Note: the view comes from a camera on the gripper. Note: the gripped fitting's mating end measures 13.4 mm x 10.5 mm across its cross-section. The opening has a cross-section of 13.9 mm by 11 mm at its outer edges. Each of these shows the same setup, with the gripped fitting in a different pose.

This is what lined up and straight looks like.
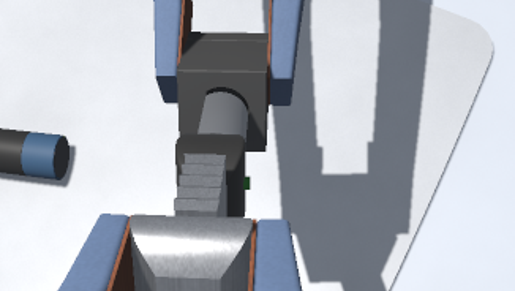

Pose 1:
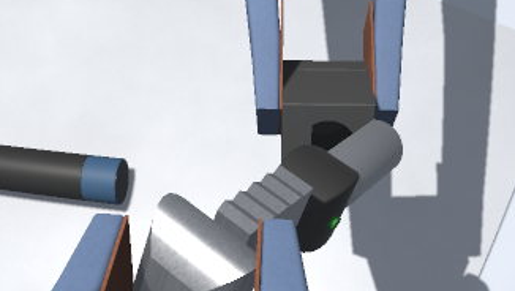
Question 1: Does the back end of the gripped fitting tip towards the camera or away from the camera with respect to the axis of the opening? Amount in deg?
9.0° towards

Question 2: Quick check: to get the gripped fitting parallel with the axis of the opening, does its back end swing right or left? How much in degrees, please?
31.6° right

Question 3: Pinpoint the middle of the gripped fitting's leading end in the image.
(379, 144)

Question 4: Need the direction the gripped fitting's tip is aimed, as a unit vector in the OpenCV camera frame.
[0.55, -0.22, 0.81]

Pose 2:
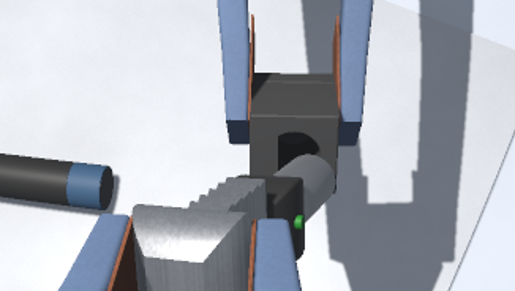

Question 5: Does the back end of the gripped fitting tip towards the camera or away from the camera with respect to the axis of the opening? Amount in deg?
13.8° towards

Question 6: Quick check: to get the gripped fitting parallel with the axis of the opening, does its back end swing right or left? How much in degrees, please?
17.4° right

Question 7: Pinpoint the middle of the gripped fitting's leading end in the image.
(310, 179)

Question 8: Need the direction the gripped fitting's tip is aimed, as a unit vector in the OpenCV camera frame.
[0.32, -0.07, 0.94]

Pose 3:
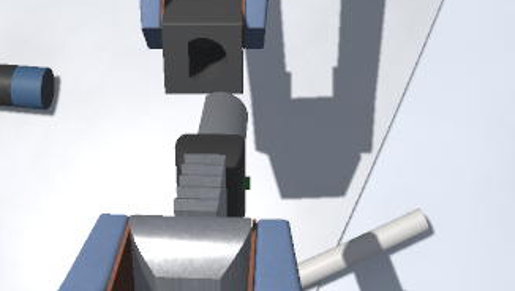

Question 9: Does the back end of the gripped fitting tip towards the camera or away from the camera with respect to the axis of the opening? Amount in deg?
7.0° towards

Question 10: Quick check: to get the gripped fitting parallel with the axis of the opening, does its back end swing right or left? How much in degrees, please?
3.4° right

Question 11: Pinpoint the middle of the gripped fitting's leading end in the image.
(221, 115)

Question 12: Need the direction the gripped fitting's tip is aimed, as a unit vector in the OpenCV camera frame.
[0.01, -0.31, 0.95]

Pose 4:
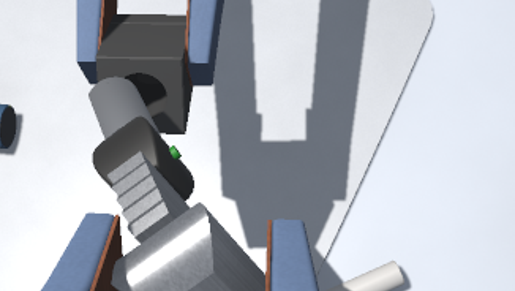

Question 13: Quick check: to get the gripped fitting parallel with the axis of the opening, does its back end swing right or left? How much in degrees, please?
19.7° left

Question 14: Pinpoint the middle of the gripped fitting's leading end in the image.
(112, 100)

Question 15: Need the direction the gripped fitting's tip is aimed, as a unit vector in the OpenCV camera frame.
[-0.36, -0.37, 0.86]

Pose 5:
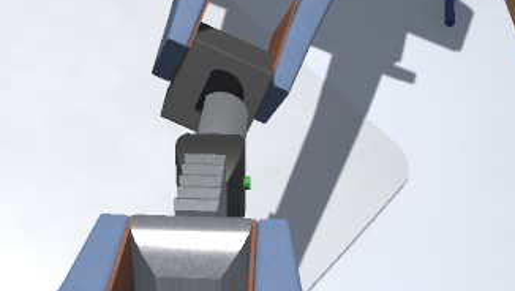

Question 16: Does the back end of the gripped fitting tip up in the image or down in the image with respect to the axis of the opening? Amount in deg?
9.1° down

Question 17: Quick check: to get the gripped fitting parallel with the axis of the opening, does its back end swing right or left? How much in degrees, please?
4.1° right

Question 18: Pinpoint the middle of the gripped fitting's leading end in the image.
(221, 115)

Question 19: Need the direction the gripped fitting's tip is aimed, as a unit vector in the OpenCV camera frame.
[0.01, -0.31, 0.95]

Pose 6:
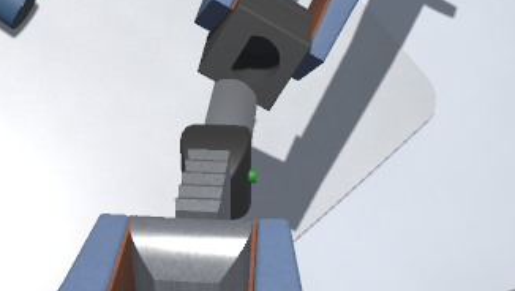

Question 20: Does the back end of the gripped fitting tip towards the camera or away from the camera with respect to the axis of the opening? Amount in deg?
1.9° away

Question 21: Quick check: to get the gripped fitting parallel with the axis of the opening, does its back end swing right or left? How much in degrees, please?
0.7° right

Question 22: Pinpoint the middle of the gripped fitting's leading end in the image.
(230, 101)

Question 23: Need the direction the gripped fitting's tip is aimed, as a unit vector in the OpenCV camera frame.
[0.04, -0.36, 0.93]

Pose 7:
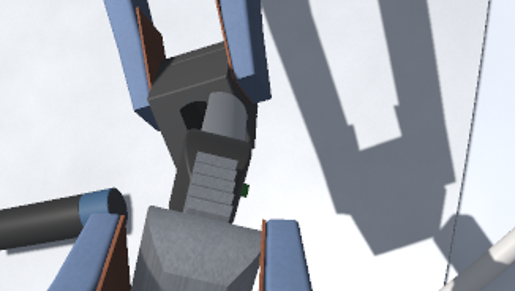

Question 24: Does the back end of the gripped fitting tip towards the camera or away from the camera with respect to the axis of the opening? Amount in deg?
0.0°

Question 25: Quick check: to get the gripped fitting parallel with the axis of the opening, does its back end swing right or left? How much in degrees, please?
0.0°

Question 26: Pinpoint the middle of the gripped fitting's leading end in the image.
(220, 115)

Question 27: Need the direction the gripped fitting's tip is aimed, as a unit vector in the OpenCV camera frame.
[0.01, -0.31, 0.95]
